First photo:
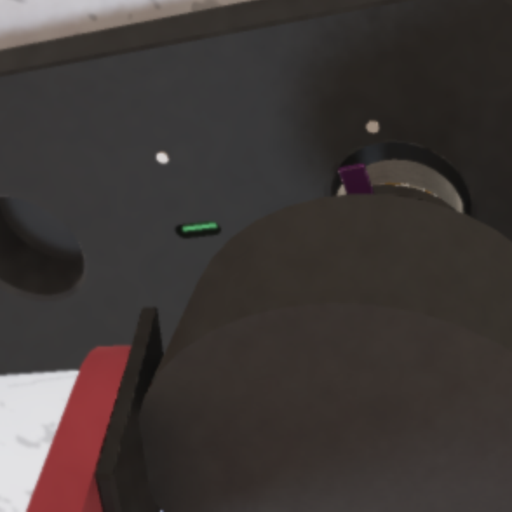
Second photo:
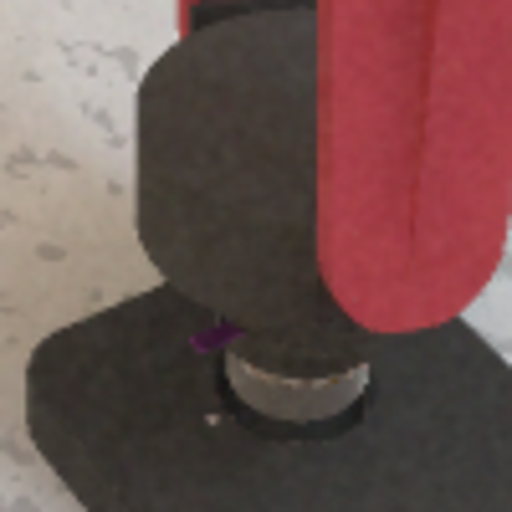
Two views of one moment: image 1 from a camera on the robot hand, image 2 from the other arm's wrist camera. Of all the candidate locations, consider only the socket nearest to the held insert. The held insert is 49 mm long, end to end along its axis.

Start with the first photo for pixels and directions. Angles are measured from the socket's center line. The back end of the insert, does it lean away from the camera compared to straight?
No

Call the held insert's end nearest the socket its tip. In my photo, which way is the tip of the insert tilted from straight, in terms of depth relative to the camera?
Away from the camera

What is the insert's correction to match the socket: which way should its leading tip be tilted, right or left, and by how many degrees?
Right, 5.0 degrees
